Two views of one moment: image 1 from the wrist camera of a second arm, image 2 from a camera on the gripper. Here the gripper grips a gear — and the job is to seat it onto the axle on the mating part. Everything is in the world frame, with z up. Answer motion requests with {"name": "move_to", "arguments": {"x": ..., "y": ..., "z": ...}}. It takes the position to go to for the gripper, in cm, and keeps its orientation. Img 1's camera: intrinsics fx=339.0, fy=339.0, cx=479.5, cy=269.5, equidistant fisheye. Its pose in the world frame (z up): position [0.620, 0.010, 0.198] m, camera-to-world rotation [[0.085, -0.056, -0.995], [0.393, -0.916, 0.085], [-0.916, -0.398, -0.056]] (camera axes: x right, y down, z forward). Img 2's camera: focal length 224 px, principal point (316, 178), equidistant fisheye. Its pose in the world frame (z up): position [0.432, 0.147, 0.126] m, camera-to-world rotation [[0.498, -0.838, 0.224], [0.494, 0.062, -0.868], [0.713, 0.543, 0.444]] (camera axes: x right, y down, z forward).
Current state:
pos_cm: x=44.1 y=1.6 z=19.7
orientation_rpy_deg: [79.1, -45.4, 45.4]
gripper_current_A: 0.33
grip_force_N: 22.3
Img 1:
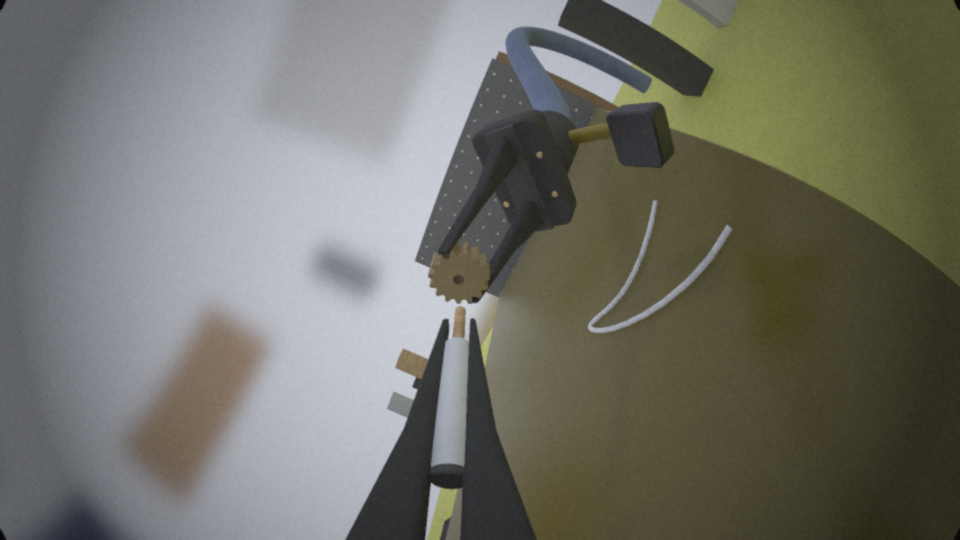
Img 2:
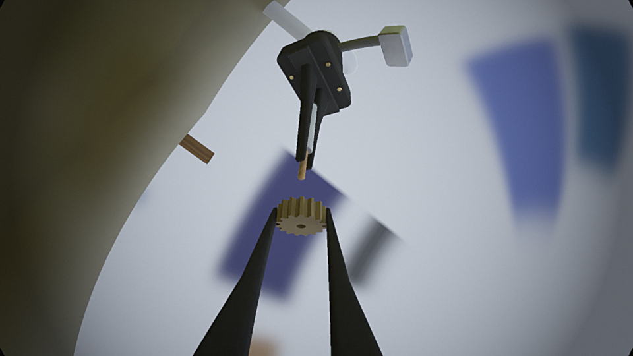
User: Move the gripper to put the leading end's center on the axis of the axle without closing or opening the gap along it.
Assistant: {"name": "move_to", "arguments": {"x": 44.0, "y": 1.5, "z": 19.4}}

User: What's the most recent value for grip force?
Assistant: 22.3 N
